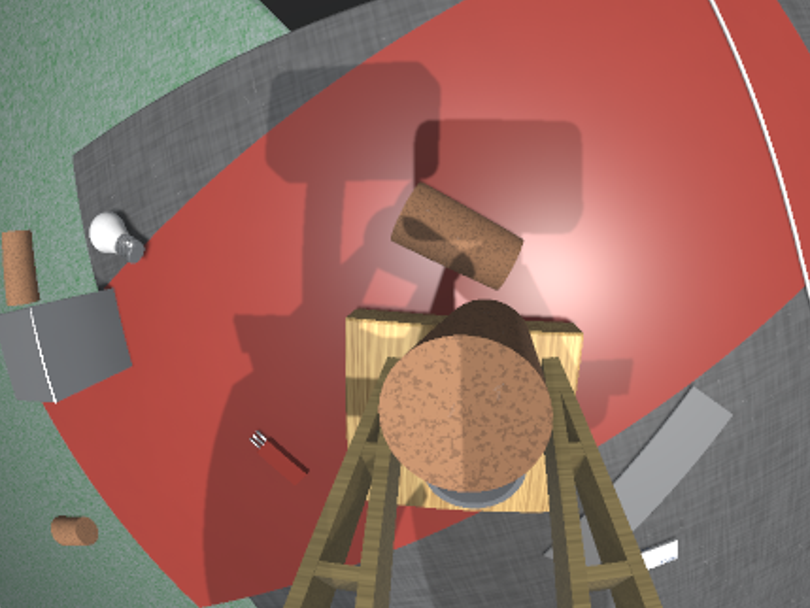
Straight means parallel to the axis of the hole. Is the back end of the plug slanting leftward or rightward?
It slants leftward.
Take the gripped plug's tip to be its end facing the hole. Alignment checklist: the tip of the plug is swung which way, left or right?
right
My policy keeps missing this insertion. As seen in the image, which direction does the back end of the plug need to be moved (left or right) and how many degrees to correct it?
Right, 5 degrees
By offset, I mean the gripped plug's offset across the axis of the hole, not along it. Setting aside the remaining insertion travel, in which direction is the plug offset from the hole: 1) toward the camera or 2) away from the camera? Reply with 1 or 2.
1
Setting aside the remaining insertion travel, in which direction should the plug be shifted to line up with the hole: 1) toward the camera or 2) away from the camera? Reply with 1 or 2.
2
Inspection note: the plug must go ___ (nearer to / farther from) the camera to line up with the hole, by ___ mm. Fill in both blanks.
Farther from, 37 mm
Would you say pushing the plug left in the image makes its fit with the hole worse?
No
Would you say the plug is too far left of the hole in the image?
No
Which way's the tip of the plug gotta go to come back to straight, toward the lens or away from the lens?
Toward
